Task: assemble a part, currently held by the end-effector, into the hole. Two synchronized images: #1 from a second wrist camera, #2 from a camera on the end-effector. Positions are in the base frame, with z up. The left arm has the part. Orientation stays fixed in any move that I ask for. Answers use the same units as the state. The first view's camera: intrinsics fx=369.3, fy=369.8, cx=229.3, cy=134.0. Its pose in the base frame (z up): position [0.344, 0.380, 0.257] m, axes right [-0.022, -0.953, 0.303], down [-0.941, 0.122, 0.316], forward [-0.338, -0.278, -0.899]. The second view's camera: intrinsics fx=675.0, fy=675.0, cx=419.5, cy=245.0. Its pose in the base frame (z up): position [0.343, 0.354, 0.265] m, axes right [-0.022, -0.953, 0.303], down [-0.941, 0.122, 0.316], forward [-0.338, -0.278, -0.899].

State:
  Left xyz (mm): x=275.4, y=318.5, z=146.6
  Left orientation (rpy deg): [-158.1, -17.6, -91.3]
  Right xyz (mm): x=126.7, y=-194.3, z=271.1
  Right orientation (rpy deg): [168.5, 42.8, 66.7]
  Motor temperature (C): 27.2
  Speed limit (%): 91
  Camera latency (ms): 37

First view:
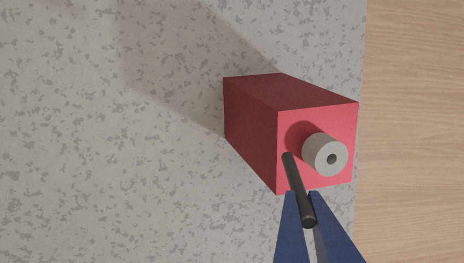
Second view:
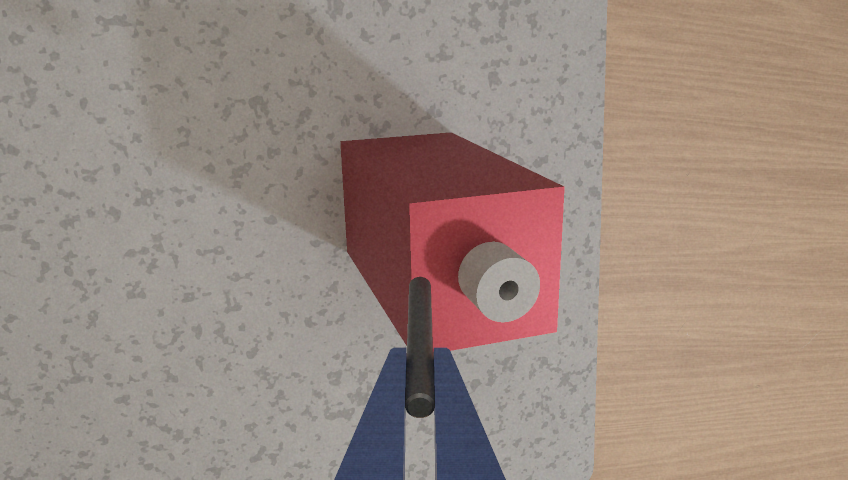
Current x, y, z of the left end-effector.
x=275.4, y=318.5, z=146.6

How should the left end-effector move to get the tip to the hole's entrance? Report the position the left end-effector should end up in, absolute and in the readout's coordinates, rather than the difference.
x=268.7, y=292.1, z=143.4
